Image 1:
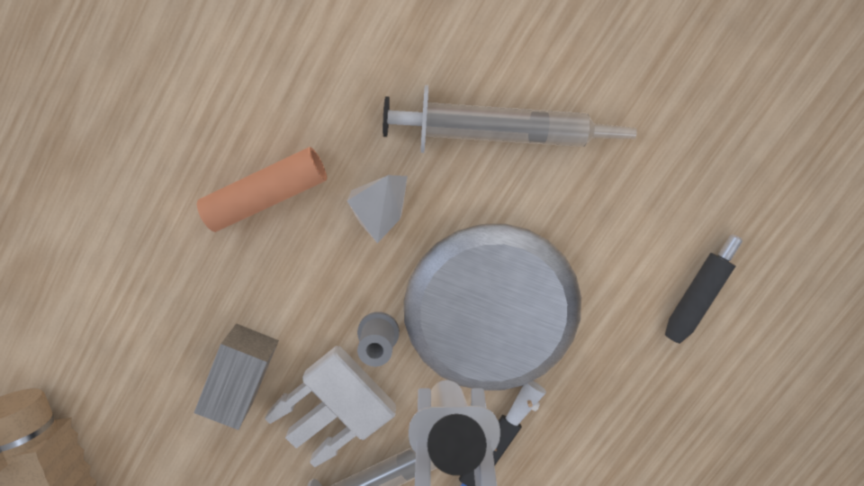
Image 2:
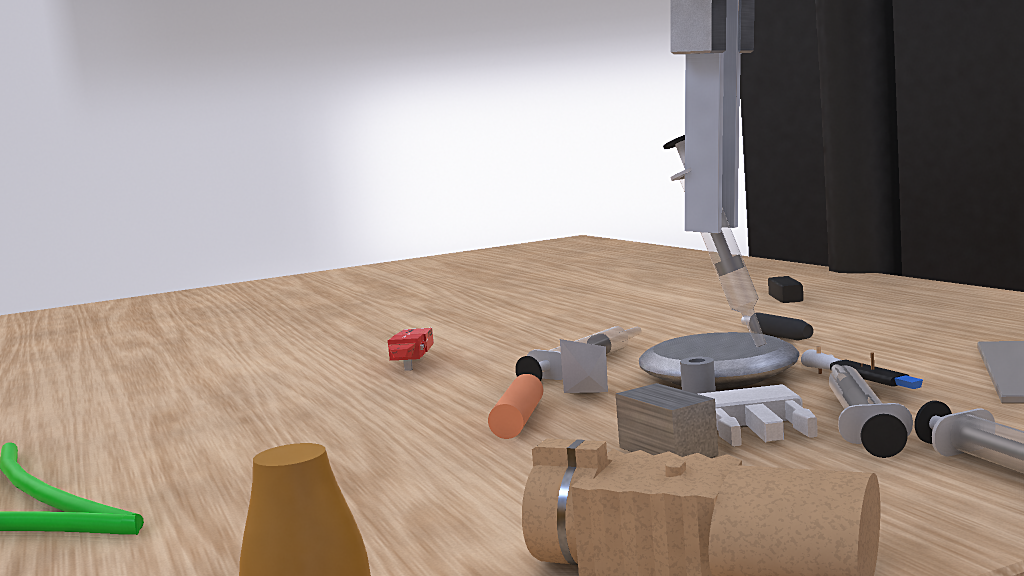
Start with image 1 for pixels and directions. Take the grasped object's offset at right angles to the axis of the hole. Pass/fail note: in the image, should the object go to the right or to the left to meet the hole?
To the left

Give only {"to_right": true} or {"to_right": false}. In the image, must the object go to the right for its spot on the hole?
{"to_right": false}

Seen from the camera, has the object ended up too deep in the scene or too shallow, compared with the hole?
Too deep

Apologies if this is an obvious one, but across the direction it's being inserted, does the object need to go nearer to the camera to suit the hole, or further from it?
nearer

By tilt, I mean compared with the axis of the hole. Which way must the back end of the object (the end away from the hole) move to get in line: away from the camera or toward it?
Away from the camera

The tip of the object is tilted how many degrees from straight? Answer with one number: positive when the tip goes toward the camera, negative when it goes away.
-20.3°

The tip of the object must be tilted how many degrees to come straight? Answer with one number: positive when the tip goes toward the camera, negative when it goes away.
+20.3°
